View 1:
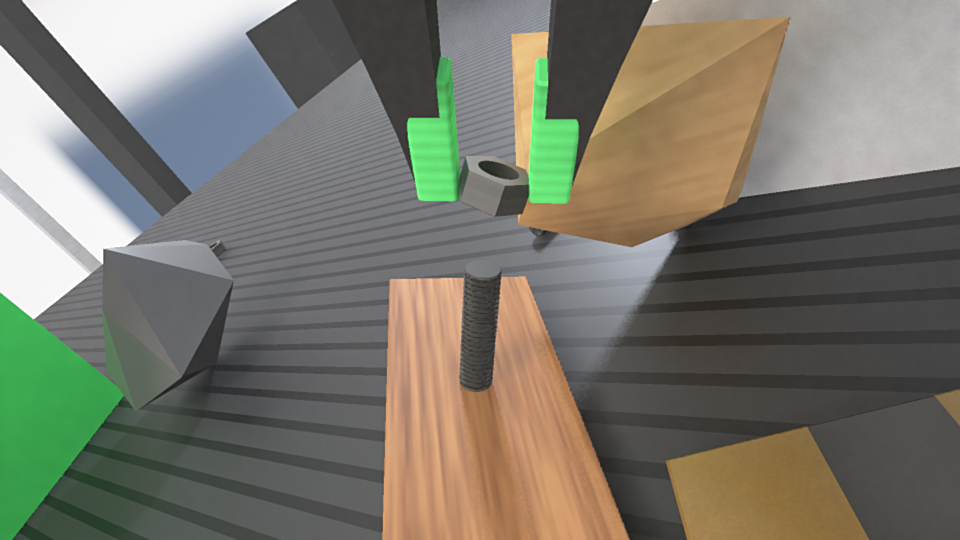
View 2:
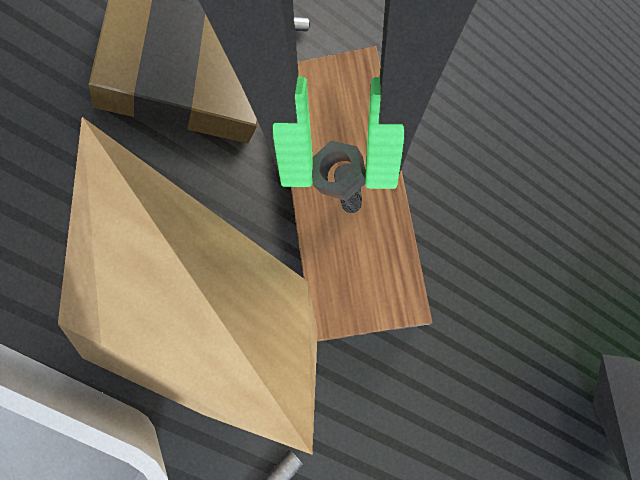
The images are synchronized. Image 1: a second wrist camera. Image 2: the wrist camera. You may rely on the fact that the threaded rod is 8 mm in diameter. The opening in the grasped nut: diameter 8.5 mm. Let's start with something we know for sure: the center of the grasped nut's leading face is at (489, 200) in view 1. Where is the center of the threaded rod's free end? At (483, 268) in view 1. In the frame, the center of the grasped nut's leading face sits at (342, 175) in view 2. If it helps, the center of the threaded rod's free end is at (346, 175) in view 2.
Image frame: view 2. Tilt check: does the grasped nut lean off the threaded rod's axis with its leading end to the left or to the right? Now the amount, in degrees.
12 deg right
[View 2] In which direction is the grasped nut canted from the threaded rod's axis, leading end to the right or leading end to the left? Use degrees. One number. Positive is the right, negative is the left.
12
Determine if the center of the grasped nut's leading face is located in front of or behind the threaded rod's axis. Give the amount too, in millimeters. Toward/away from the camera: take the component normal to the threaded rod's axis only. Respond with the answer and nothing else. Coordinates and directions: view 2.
5 mm in front
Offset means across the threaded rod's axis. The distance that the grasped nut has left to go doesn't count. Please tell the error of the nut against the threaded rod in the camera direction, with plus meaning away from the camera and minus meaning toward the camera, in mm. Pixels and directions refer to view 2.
-5 mm
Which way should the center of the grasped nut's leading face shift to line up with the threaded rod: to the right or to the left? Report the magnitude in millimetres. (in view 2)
1 mm right
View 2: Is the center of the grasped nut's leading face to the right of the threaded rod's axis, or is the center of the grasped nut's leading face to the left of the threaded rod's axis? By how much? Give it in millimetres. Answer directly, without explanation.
1 mm left
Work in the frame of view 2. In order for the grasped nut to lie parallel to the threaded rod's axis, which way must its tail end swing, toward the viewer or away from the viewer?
Toward
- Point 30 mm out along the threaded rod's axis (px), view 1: (492, 122)
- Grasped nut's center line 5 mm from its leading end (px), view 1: (496, 178)
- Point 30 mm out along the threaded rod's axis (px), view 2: (338, 129)
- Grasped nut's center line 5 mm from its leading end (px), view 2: (337, 168)
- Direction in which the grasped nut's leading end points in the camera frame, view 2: [0.32, 0.21, 0.92]
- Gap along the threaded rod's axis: 13 mm
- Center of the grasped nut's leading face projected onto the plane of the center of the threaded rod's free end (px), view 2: (345, 190)
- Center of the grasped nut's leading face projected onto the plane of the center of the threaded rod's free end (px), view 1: (485, 257)
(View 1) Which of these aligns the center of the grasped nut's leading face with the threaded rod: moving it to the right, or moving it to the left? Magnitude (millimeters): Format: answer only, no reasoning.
0 mm
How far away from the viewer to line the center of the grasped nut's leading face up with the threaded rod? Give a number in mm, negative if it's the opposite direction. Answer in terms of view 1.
-5
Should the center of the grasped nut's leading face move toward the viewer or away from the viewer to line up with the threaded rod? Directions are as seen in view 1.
Toward
